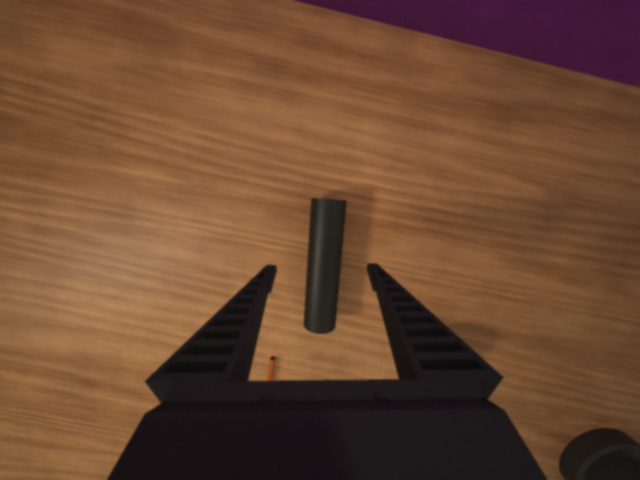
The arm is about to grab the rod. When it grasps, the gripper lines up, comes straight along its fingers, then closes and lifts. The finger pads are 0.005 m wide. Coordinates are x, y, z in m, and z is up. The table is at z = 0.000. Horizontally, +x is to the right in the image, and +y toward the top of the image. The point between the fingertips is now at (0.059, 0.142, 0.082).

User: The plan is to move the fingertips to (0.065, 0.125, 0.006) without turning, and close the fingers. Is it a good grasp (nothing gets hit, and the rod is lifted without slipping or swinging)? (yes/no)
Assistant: yes
